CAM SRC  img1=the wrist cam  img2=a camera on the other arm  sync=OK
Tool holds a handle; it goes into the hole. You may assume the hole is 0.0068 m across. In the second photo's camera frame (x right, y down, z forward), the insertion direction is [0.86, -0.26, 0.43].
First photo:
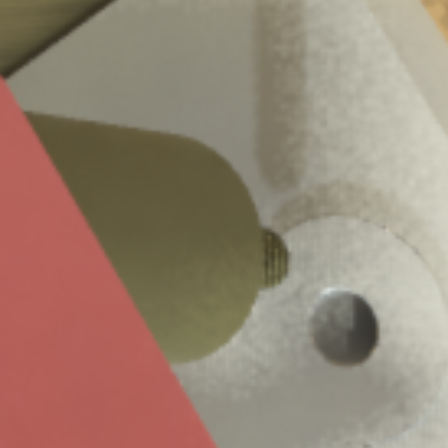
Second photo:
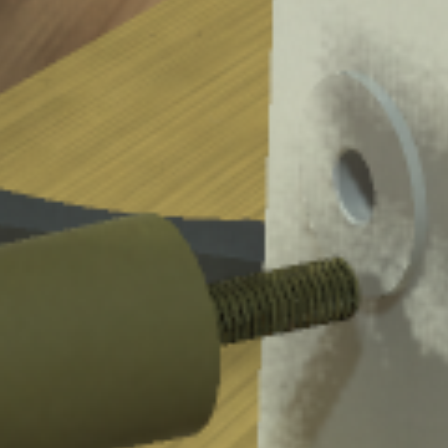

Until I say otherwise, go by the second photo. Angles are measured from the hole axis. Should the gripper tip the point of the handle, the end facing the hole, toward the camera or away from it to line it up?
Toward the camera
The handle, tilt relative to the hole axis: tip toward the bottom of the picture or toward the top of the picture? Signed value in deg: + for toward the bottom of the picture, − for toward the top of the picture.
2
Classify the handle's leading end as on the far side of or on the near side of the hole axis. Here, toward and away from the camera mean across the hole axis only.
Far side
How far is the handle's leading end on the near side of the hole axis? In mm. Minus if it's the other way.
-1.5
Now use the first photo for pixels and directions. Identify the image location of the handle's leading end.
(264, 258)
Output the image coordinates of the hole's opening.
(342, 326)
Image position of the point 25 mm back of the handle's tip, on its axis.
(124, 240)
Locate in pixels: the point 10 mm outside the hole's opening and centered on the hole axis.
(291, 317)
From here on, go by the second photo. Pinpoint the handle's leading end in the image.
(344, 287)
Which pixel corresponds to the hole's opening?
(353, 186)
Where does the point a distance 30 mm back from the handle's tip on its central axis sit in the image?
(48, 349)
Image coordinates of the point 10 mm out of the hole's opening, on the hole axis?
(258, 208)
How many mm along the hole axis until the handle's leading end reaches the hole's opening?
2.5 mm
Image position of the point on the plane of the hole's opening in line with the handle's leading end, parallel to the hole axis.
(366, 282)
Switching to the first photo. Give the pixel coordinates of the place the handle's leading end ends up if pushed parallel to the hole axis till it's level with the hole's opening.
(276, 261)
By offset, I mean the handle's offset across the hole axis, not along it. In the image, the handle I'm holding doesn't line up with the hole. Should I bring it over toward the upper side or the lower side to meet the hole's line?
lower
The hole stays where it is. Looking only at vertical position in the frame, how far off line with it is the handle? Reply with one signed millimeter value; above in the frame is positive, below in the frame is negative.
+4.8 mm
